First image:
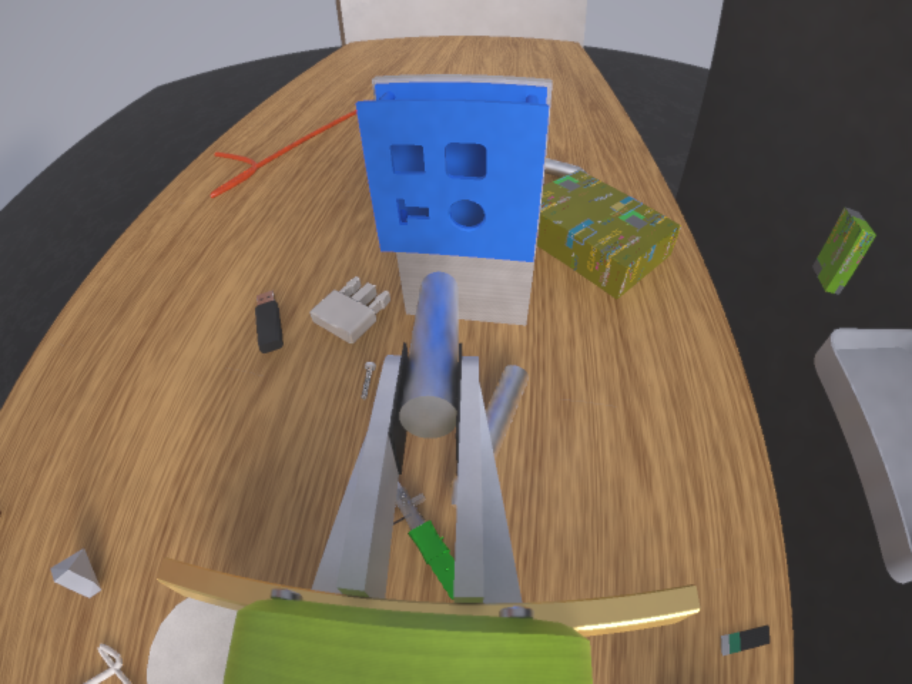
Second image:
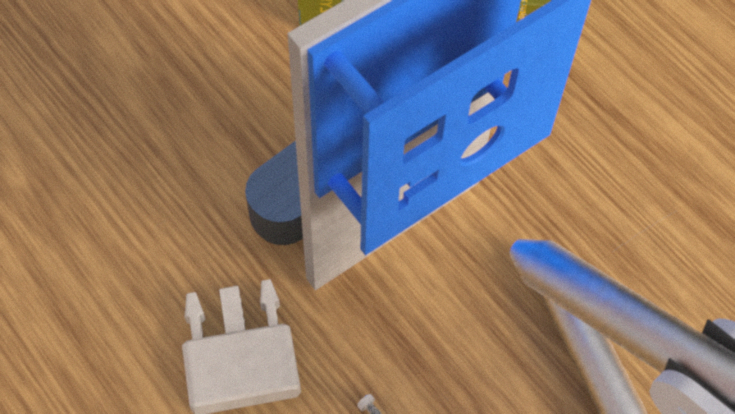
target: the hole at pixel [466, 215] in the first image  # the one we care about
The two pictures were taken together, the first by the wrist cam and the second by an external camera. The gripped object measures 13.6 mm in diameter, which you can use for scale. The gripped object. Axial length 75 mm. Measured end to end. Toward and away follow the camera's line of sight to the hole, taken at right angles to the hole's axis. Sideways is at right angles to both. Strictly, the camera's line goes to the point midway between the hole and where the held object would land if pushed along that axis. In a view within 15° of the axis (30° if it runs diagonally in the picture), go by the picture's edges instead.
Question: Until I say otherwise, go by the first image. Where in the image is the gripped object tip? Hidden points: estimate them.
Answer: (439, 279)

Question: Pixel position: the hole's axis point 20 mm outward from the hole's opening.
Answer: (459, 245)

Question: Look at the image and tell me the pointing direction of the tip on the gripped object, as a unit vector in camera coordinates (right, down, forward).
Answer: [0.00, -0.55, 0.84]

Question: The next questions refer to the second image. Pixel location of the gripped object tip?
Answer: (516, 248)

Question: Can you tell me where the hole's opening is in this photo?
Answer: (482, 146)

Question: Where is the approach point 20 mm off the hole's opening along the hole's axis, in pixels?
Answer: (530, 199)

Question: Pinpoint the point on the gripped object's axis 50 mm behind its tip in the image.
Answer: (670, 346)

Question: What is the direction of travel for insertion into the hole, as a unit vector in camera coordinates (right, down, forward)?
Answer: [-0.59, -0.72, 0.37]

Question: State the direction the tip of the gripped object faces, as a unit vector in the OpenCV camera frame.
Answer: [-0.68, -0.46, 0.56]

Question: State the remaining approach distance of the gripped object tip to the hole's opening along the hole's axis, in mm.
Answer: 25.3 mm

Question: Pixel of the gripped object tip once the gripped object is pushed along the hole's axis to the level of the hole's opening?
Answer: (458, 181)

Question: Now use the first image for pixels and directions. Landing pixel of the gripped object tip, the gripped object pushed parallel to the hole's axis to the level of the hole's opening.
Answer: (450, 239)

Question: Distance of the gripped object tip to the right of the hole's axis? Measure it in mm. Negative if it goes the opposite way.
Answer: -3.8

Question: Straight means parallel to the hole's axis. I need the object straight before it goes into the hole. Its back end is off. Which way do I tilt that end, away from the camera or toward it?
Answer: Away from the camera.

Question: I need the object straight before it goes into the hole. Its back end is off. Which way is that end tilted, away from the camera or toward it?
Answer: Toward the camera.

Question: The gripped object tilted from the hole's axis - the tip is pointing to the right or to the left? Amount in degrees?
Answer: Left, 4.6°

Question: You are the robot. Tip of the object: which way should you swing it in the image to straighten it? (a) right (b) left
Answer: a

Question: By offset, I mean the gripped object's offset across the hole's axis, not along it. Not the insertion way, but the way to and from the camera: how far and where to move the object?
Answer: 13.8 mm closer to the camera

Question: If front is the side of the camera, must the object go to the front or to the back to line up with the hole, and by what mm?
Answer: To the front, 13.8 mm.
